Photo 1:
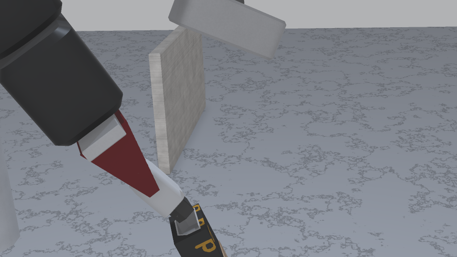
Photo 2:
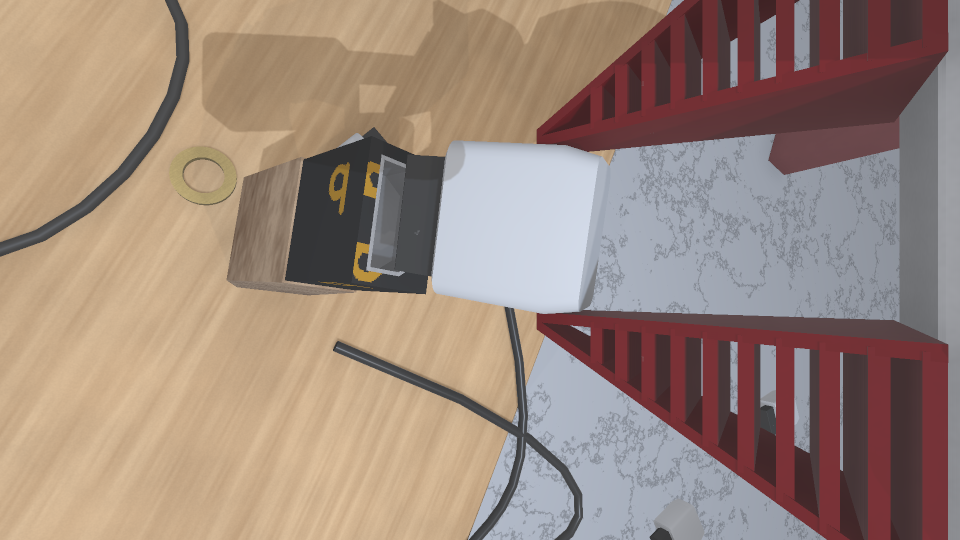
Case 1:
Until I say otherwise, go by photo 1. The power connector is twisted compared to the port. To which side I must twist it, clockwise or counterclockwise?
Clockwise

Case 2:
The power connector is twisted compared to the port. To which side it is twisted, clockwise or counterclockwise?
Counterclockwise

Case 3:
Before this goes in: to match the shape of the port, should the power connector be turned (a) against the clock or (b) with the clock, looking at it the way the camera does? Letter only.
b

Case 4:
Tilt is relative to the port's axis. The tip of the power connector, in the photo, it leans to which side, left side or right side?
right

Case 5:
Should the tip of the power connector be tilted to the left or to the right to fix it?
The tip should be tilted to the left.

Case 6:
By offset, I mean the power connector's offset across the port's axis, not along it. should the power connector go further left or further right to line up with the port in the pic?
further left

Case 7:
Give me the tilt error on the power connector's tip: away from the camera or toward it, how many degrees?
Toward the camera, 8°
